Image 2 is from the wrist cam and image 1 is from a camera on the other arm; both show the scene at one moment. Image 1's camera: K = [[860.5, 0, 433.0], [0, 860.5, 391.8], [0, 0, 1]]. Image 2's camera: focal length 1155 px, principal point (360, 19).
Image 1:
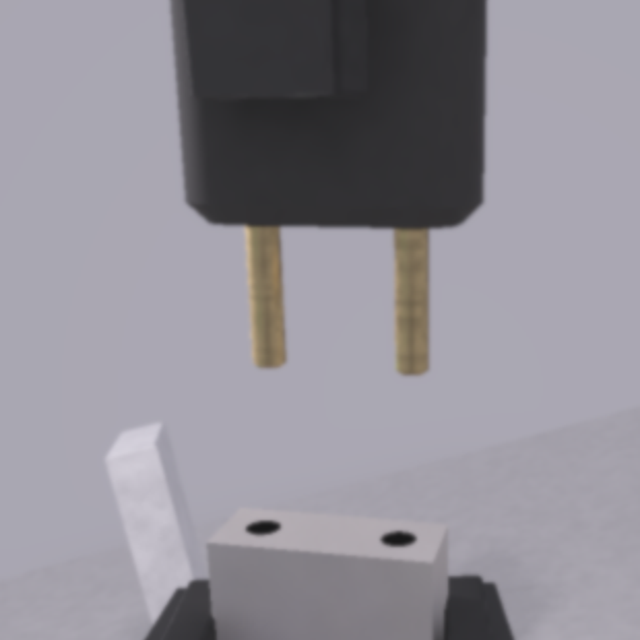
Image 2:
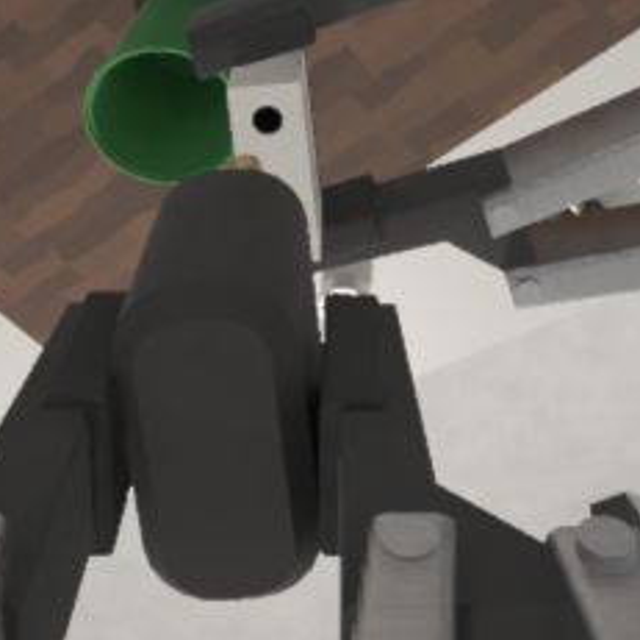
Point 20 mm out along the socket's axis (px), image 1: (325, 391)
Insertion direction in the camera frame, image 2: [-0.02, -0.26, 0.96]
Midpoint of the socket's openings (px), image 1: (330, 533)
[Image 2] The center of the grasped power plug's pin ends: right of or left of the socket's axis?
Left
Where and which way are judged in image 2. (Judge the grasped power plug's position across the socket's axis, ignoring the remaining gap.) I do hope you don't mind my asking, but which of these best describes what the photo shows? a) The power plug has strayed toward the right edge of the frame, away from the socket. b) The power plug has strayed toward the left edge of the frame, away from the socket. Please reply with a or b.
b
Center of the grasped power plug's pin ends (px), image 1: (340, 369)
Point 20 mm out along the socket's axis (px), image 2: (266, 232)
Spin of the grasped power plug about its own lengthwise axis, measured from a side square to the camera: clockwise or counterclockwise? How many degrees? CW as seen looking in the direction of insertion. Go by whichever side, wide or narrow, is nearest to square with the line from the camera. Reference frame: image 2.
15 deg counterclockwise
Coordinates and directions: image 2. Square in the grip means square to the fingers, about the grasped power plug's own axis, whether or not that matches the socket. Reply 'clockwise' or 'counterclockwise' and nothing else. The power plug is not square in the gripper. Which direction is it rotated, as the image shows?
counterclockwise
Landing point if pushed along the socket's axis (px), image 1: (345, 530)
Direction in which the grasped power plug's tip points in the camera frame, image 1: [0.00, 0.96, 0.28]
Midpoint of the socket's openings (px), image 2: (274, 176)
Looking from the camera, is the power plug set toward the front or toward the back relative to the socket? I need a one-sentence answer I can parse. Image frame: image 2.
It is set toward the front.
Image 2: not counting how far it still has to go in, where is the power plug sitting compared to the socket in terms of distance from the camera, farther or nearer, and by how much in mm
nearer, 1 mm
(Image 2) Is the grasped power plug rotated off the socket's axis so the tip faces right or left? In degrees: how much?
0 deg
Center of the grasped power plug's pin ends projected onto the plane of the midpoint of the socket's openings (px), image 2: (265, 167)
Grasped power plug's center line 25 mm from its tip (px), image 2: (239, 324)
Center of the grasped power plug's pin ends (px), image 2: (255, 230)
